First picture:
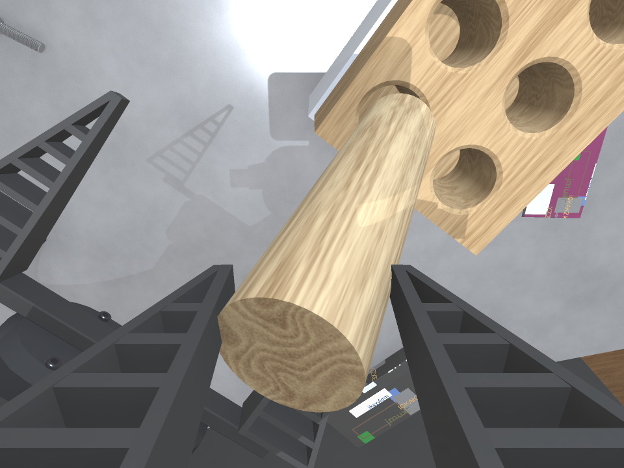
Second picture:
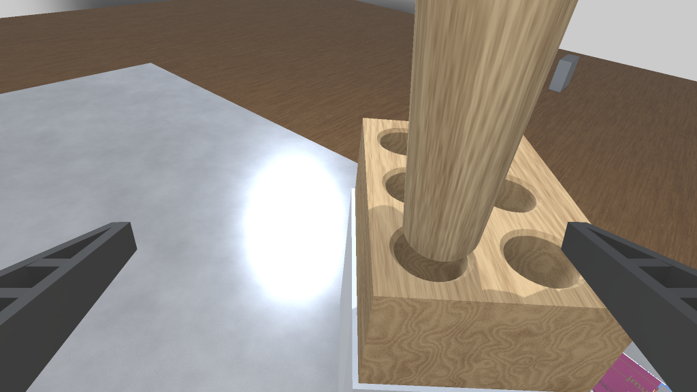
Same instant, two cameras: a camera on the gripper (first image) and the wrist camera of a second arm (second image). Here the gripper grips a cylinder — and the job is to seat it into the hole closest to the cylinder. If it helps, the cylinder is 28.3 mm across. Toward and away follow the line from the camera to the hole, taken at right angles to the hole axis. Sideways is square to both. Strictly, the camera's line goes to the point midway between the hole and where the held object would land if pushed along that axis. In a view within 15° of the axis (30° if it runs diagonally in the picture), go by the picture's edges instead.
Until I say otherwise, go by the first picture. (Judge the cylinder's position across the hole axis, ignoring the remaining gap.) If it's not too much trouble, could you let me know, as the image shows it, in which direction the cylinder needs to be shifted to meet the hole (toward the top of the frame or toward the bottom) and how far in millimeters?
Toward the top of the frame, 1.3 mm
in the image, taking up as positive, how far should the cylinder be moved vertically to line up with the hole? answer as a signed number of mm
+1.3 mm
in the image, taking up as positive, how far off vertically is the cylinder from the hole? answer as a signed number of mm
-1.3 mm
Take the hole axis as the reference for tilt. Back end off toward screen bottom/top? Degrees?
Toward screen bottom, 10°
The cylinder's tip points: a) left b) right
b
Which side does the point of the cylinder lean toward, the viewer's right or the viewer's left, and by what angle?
The viewer's right, 19°
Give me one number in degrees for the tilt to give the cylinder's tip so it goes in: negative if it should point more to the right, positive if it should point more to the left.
+19°
